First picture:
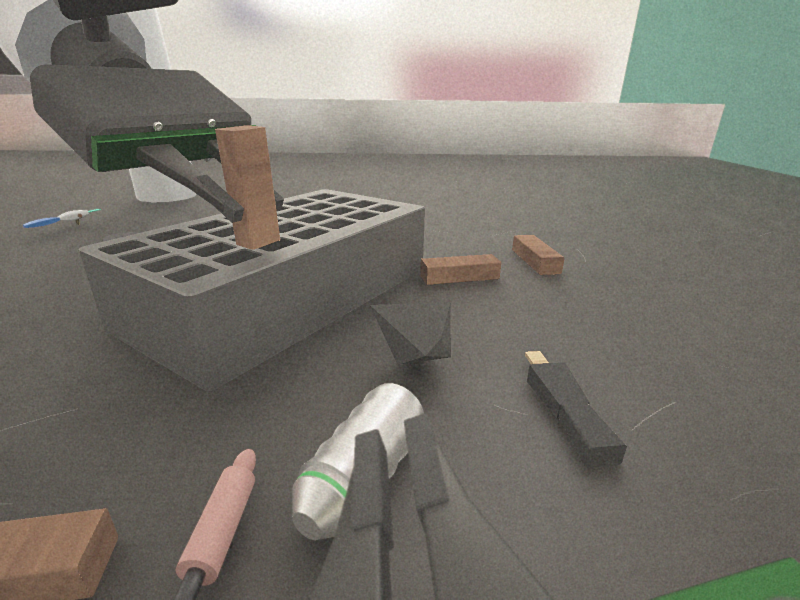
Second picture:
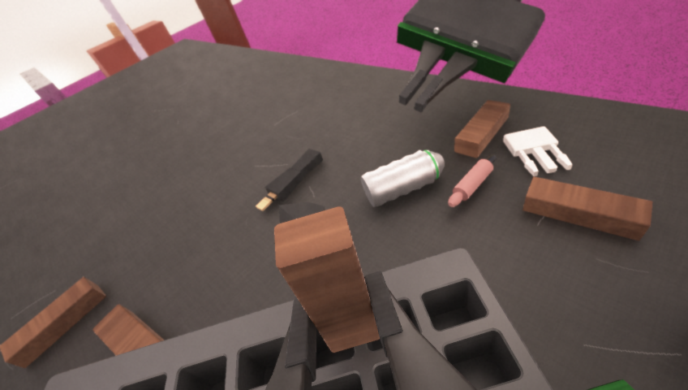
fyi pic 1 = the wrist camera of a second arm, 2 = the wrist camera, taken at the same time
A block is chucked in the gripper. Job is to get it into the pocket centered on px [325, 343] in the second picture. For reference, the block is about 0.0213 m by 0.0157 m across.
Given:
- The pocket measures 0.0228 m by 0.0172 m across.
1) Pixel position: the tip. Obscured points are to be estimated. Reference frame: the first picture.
(258,242)
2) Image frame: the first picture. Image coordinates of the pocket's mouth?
(276,243)
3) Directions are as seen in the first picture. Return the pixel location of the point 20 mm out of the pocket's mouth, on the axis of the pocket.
(272,212)
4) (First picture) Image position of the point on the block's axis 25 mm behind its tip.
(252,200)
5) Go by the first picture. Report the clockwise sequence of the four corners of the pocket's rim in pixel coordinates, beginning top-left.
(252,246), (280,236), (299,241), (271,251)
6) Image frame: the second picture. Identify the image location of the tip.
(352,327)
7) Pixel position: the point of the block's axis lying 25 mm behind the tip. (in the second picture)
(339,299)
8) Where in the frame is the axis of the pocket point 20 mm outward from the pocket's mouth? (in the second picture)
(311,324)
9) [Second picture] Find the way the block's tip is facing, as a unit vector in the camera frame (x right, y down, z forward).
[0.20, 0.70, 0.69]
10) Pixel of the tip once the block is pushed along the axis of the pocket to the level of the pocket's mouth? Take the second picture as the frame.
(354,331)
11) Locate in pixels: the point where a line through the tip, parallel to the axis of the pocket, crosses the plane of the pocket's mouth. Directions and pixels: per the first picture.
(259,250)
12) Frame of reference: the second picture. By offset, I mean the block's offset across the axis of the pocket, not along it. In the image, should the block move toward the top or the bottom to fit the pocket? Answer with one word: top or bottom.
bottom
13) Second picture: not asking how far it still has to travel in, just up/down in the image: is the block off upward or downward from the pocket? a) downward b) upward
b
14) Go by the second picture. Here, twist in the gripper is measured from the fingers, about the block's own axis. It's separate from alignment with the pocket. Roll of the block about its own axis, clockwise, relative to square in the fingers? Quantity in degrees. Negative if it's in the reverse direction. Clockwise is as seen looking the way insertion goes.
0
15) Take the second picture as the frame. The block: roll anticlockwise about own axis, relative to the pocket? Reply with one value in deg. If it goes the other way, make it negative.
0
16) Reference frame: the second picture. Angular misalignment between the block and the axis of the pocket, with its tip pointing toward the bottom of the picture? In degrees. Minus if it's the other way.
+1
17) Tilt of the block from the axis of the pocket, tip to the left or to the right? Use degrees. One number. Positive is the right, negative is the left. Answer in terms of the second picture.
-2
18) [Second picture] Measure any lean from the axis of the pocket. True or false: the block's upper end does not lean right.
false
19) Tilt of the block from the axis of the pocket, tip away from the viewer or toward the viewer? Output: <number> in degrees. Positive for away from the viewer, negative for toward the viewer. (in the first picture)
+1
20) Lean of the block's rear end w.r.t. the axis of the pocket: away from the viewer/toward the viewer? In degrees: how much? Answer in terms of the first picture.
1 deg toward
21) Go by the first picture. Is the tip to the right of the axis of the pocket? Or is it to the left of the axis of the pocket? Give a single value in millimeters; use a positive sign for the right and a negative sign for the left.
-10
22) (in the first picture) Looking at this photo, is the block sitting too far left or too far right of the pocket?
It's sitting too far left.
